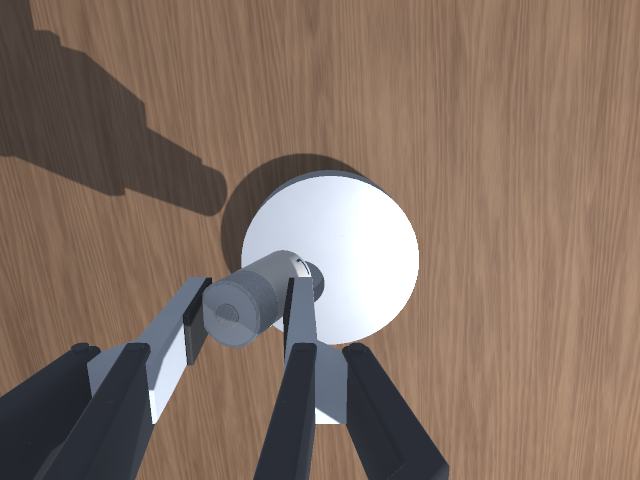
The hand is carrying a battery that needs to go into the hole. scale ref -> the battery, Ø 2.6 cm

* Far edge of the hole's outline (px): (296, 306)
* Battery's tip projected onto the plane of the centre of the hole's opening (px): (291, 247)
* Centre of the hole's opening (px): (299, 283)
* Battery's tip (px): (285, 277)
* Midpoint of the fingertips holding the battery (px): (251, 298)

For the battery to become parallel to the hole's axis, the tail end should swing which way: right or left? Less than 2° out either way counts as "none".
Right

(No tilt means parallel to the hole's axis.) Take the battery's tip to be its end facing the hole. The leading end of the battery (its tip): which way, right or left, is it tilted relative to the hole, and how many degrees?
Right, 21°

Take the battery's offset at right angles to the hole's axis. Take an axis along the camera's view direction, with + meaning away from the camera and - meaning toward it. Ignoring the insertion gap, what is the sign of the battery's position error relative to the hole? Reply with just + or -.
-

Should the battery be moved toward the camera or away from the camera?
away from the camera
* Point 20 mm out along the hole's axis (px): (298, 297)
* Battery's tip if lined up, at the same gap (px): (296, 320)
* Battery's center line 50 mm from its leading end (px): (228, 315)
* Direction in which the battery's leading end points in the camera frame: [0.36, -0.22, 0.91]
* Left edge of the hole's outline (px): (275, 280)
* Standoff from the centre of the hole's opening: 49 mm
